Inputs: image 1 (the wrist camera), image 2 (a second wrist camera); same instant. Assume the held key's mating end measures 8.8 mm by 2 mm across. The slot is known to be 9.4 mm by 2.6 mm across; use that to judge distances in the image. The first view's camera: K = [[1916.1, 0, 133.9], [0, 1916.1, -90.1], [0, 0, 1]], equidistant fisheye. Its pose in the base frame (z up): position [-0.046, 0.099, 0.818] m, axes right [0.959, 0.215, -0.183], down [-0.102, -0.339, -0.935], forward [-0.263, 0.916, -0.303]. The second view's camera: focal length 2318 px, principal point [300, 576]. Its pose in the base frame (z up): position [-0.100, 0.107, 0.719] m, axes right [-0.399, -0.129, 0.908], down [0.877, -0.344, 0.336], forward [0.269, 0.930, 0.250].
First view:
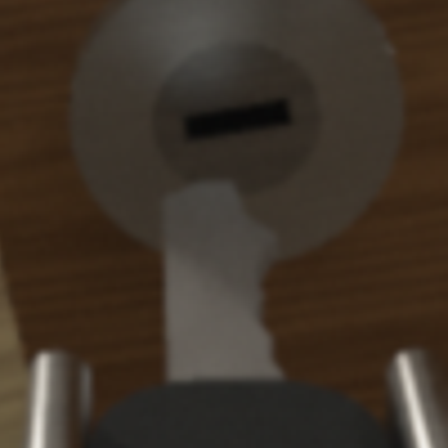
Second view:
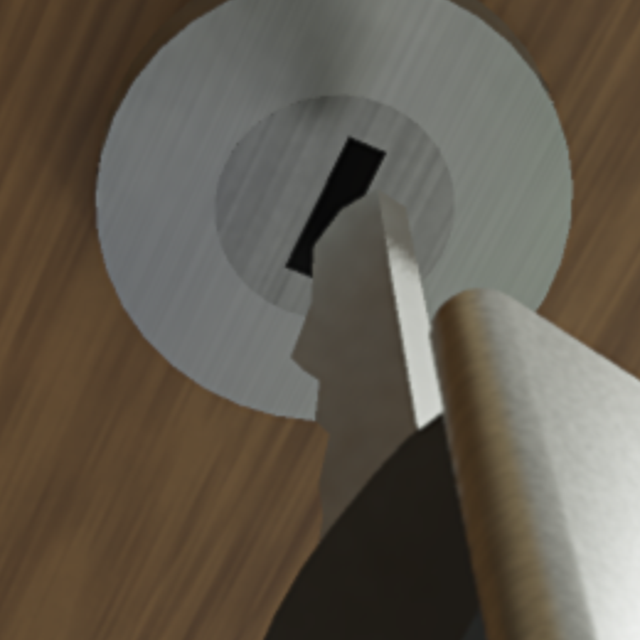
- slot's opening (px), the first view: [237, 120]
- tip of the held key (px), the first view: [216, 192]
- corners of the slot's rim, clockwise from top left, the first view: [181, 115], [288, 97], [292, 124], [186, 142]
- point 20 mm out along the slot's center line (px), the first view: [249, 225]
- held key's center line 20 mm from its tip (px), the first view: [226, 313]
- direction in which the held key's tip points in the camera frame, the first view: [0.00, -0.31, 0.95]
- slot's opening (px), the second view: [334, 210]
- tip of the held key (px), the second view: [342, 236]
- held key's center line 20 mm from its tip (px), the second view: [363, 399]
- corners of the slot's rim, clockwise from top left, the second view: [348, 135], [387, 151], [321, 282], [284, 266]
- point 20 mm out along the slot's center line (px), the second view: [353, 355]
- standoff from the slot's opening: 10.6 mm
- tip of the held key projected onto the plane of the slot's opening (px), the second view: [332, 166]
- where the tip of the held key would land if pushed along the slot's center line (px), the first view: [211, 138]

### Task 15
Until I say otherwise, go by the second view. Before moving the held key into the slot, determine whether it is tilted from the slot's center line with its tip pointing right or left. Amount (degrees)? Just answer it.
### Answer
0°

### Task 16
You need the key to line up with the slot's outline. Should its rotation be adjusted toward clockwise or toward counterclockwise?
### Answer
It should be adjusted toward counterclockwise.

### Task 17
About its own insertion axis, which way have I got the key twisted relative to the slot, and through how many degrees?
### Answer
Clockwise, through 11 degrees.

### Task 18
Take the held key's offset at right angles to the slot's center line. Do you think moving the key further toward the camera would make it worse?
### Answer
Yes

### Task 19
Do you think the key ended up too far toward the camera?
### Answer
Yes

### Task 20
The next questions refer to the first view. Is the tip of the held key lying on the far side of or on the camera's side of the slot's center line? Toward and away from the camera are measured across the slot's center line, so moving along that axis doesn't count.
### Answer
far side

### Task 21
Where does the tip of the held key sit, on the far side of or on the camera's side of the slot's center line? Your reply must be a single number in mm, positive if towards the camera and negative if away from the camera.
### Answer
-1.5

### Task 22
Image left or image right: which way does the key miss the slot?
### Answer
Image left

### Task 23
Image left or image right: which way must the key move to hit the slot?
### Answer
Image right
